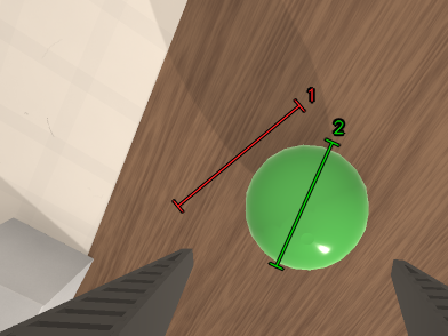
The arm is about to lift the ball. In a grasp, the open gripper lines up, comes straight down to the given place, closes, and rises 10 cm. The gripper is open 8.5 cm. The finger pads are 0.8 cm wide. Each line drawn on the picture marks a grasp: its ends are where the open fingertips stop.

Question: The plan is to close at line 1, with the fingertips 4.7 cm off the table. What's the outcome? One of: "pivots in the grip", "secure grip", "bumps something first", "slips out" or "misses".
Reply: misses
